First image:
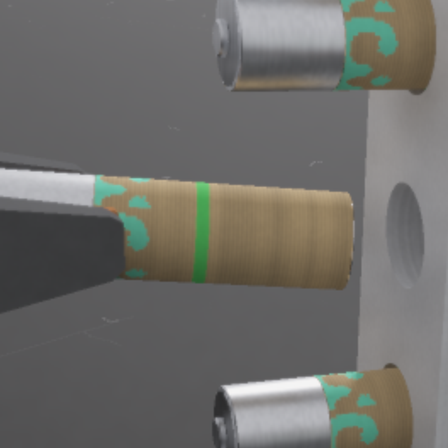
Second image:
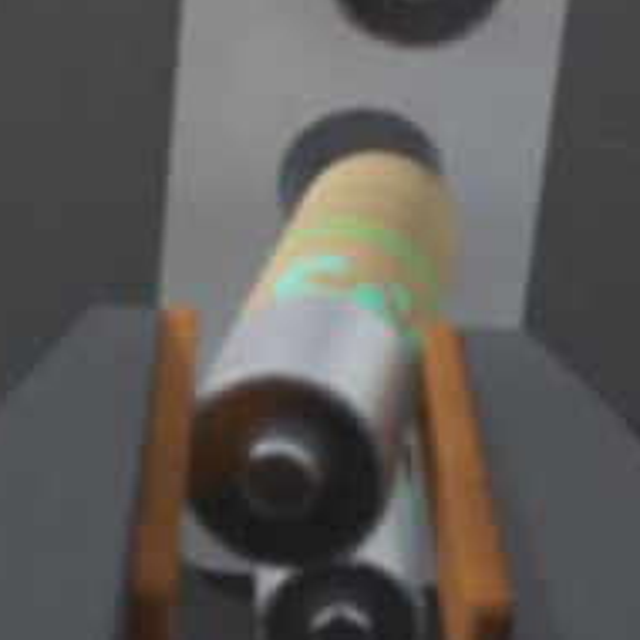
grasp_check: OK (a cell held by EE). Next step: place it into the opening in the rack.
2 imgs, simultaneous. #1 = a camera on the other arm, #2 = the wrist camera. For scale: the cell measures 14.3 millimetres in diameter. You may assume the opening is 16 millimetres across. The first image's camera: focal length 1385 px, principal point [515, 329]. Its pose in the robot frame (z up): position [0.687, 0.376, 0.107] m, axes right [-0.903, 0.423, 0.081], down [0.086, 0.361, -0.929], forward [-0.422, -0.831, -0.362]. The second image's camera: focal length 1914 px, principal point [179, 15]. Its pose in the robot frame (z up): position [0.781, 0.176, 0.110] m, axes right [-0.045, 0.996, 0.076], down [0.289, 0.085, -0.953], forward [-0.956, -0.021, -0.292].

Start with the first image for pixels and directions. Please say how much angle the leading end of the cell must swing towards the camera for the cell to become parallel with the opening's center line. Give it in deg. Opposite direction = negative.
-9.1
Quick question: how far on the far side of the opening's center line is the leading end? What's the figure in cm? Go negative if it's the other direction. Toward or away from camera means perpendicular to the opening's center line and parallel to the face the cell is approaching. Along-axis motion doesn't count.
-0.1
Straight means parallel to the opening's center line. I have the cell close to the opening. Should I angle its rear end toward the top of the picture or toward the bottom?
Bottom
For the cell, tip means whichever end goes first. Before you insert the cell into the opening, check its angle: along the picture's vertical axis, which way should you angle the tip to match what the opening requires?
Up
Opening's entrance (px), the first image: [404, 235]
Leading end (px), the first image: [346, 241]
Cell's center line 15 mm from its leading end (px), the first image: [243, 235]
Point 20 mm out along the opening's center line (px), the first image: [274, 243]
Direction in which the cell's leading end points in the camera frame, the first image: [0.96, 0.04, 0.28]
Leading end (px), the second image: [380, 228]
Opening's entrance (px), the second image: [361, 187]
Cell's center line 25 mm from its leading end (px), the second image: [338, 331]
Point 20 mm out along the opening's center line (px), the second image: [372, 277]
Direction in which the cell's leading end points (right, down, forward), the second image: [0.23, -0.21, 0.95]
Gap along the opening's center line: 0.9 cm
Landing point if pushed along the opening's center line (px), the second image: [374, 188]
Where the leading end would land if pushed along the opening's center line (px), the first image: [407, 237]
